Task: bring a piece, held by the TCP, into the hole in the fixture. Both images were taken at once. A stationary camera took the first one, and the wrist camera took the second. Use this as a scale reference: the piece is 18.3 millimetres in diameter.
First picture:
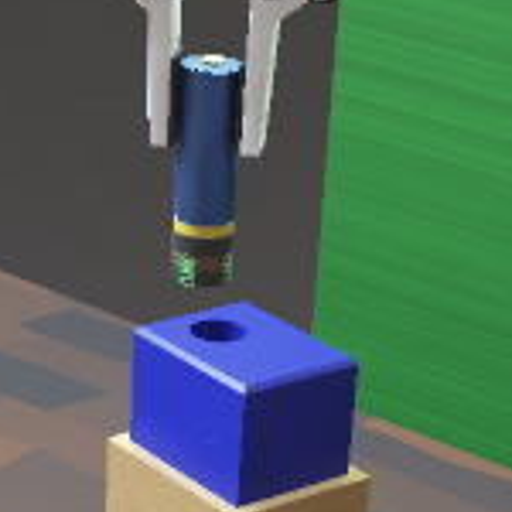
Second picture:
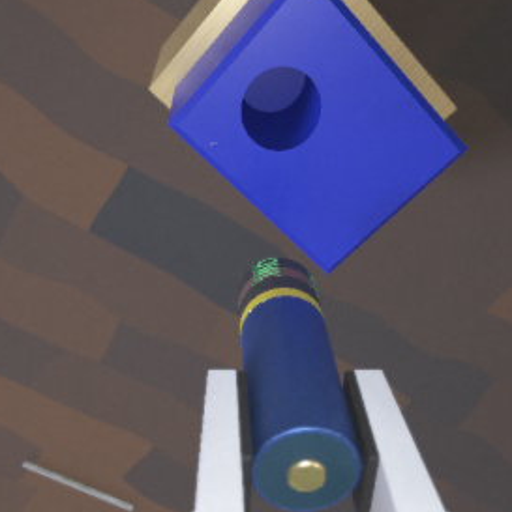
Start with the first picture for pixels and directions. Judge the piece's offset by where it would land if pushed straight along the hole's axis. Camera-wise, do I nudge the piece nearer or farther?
farther
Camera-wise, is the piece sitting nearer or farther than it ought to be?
nearer
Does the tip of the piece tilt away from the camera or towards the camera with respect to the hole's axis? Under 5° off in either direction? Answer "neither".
neither
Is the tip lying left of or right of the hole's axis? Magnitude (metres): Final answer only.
Left, 0.0064 m
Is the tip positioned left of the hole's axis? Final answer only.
Yes
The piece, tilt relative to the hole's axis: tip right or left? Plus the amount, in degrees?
0°
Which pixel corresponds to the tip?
[200, 277]
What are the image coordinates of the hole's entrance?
[218, 330]
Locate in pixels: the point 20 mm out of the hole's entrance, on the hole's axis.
[221, 272]
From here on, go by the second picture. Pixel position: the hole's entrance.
[280, 110]
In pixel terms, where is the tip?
[276, 293]
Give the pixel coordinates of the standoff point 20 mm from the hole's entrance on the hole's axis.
[287, 133]
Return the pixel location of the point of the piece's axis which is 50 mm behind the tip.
[297, 419]
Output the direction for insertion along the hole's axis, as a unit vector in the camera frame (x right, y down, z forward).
[0.01, -0.60, 0.80]
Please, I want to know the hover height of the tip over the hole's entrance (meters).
0.0305 m
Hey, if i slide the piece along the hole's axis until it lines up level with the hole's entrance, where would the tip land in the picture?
[268, 241]
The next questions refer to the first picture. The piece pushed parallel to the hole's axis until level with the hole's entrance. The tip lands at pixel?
[196, 369]
